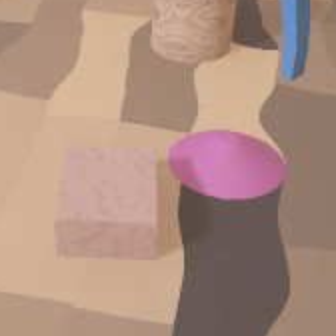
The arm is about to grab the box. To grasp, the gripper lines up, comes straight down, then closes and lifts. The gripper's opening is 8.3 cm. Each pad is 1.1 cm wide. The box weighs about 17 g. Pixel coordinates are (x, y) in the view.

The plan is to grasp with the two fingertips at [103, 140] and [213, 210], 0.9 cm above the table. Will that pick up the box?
No
